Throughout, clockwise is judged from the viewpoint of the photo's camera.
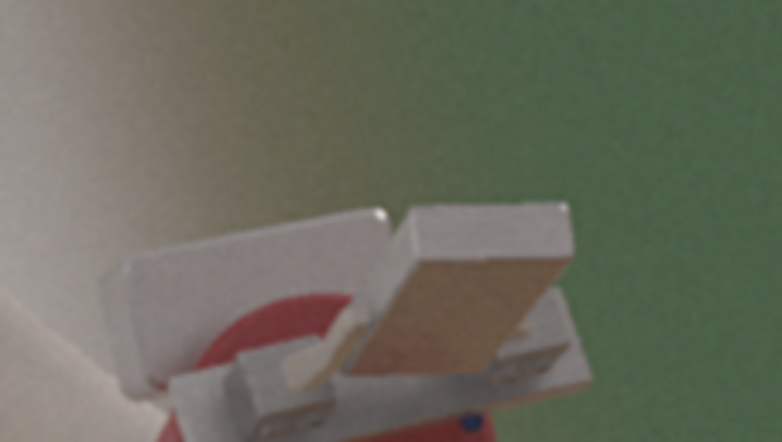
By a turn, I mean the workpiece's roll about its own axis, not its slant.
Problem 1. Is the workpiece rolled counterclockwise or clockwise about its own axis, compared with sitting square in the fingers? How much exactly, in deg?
clockwise, 12°

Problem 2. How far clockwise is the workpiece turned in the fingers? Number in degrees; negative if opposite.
12
